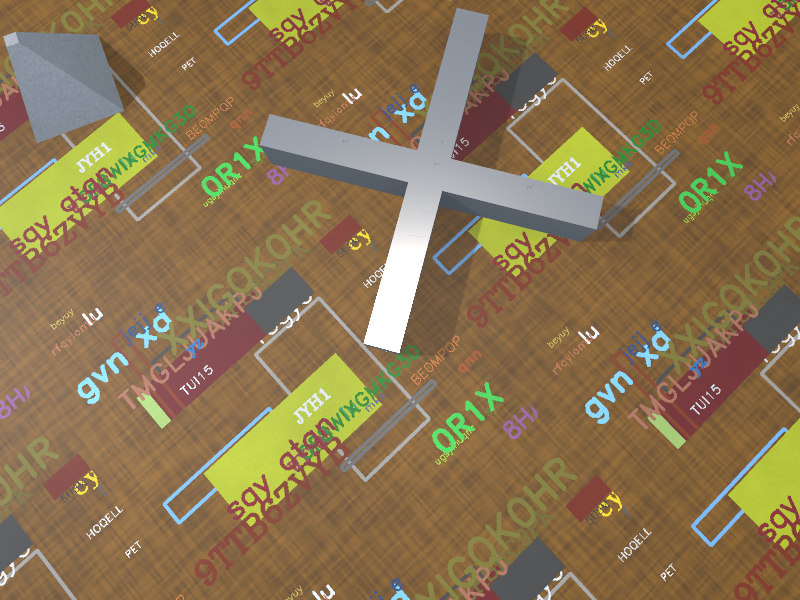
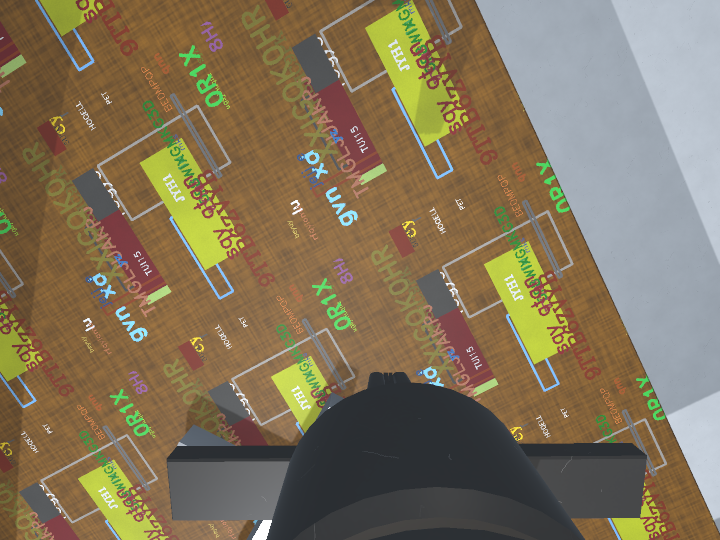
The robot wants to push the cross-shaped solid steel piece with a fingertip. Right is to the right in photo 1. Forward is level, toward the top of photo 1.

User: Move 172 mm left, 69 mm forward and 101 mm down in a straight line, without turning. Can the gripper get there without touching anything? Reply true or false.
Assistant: false
